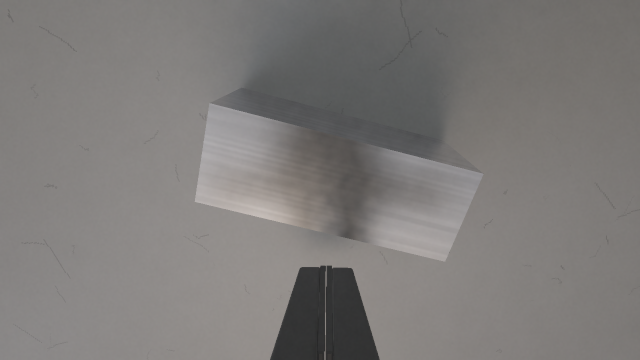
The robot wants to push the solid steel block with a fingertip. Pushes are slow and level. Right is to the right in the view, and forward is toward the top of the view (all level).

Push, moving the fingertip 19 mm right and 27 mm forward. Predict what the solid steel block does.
It slides, and turns counterclockwise by about 25° (seen from above).

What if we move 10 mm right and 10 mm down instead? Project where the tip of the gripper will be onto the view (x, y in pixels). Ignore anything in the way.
(358, 259)

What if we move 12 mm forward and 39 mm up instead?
(324, 349)
